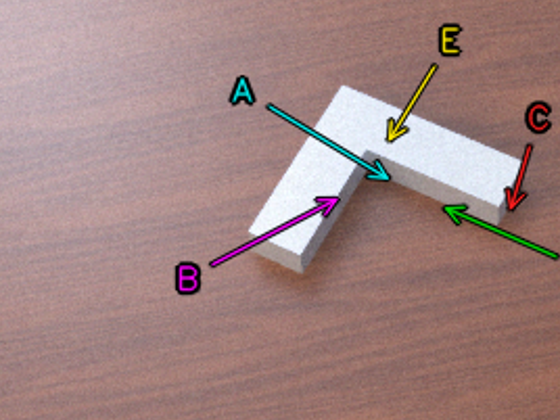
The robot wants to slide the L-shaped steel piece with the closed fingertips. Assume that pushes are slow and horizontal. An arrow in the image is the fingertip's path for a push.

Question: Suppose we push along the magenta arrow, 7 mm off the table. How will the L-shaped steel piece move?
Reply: It slides along with almost no turn.
